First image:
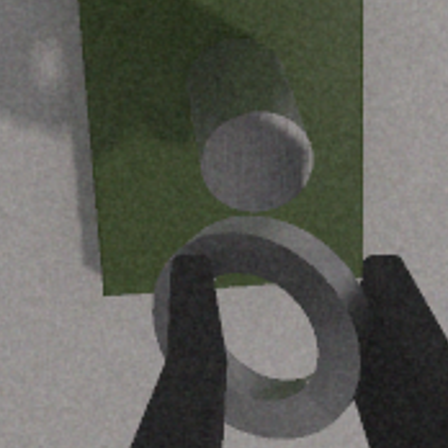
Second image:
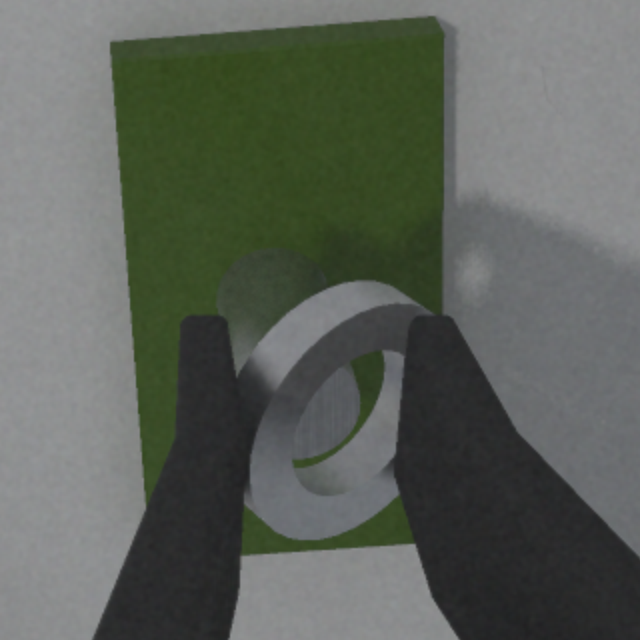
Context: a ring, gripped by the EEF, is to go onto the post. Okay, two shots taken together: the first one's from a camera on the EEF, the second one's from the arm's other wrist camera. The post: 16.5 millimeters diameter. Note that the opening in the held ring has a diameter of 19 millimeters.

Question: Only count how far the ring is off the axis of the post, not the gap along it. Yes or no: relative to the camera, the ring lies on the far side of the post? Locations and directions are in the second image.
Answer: No
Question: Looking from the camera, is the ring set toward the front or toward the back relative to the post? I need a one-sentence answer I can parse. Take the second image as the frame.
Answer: It is set toward the front.
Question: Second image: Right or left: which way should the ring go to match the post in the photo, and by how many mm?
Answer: Left, 3 mm
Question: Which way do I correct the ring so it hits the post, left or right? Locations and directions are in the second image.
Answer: left
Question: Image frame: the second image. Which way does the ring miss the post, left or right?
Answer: right
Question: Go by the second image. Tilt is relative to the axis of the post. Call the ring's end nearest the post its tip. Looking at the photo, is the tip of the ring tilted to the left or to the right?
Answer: To the left.
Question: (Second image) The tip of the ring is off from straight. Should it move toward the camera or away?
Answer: away
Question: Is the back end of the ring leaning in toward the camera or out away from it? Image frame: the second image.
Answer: away
